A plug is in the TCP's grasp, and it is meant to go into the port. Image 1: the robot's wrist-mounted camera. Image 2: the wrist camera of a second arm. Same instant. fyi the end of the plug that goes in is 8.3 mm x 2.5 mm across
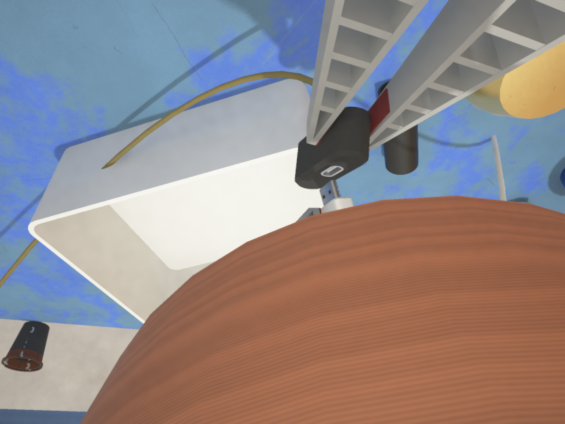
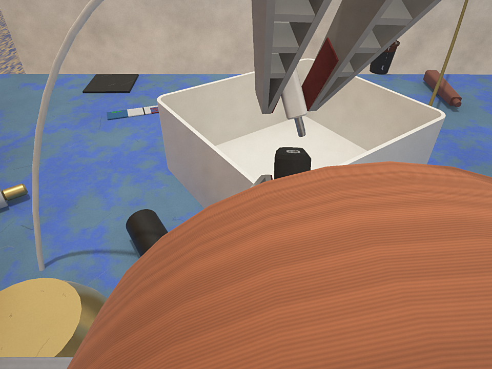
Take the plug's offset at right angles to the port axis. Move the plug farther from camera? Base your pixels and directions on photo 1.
Yes
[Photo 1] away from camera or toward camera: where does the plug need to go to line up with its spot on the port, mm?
away from camera, 3.8 mm
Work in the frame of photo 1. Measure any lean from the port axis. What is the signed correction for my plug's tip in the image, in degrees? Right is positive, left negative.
19°
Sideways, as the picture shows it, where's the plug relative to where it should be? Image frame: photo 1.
Too far left
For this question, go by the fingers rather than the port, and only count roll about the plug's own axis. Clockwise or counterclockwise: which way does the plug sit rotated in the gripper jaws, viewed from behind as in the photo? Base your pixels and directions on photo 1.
Clockwise
